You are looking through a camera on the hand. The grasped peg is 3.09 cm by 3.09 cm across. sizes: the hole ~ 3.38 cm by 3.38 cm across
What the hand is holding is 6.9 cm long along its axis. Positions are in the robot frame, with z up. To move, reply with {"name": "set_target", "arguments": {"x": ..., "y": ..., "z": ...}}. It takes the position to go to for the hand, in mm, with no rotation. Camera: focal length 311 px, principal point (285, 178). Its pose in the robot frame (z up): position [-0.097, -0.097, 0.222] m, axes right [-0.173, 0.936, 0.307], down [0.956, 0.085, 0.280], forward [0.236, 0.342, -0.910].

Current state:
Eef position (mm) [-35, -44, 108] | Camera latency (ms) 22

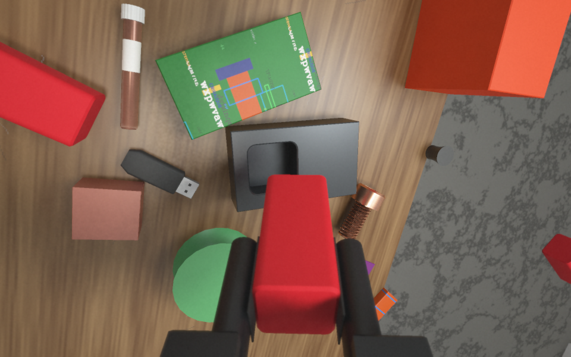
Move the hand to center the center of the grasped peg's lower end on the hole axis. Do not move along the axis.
{"name": "set_target", "arguments": {"x": -39, "y": -45, "z": 108}}
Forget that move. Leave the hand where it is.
{"name": "set_target", "arguments": {"x": -35, "y": -44, "z": 108}}
